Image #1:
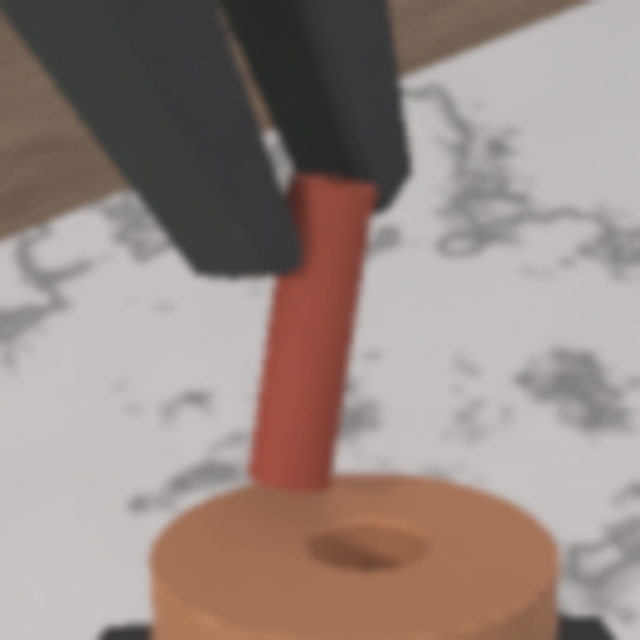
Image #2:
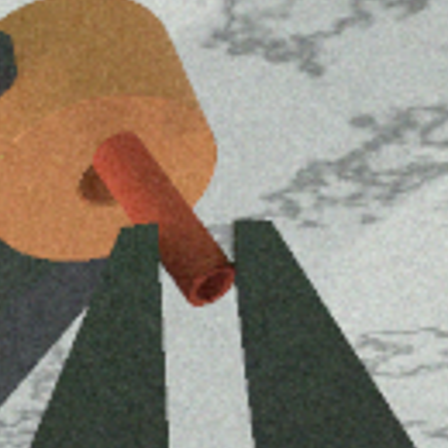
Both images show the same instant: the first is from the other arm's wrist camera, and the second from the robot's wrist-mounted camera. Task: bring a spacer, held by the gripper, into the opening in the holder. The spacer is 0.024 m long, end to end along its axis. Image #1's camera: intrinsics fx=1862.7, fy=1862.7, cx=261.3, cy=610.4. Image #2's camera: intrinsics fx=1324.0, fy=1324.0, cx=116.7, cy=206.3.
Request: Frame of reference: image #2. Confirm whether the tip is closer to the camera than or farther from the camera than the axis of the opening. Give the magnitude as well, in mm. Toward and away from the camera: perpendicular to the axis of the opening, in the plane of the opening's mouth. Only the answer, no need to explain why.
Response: 8.5 mm closer
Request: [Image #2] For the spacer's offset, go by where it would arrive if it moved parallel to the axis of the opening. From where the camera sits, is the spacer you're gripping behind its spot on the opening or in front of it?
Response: In front
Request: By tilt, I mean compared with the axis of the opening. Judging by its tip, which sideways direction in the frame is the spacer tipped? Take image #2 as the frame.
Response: Left
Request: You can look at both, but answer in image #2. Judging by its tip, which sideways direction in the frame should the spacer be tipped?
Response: Right
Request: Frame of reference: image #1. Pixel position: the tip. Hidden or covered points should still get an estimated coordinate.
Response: [288, 480]
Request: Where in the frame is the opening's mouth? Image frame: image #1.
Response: [367, 543]
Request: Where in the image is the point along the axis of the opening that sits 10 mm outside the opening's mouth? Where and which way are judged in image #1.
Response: [367, 422]
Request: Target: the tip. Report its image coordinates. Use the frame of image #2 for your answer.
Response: [116, 152]
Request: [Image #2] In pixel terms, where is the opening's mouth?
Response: [113, 181]
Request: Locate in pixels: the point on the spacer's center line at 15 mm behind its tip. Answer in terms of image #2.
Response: [175, 234]
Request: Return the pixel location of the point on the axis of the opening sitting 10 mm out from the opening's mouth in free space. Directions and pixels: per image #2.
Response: [134, 238]
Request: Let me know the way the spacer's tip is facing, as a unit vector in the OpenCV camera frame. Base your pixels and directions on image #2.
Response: [-0.47, -0.67, 0.58]
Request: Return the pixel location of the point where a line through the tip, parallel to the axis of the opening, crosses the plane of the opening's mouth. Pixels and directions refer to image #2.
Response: [110, 136]
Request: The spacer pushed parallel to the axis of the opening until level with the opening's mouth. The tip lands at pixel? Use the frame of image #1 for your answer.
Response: [289, 512]
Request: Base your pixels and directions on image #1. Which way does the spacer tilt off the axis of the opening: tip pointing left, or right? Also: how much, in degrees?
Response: 9° left
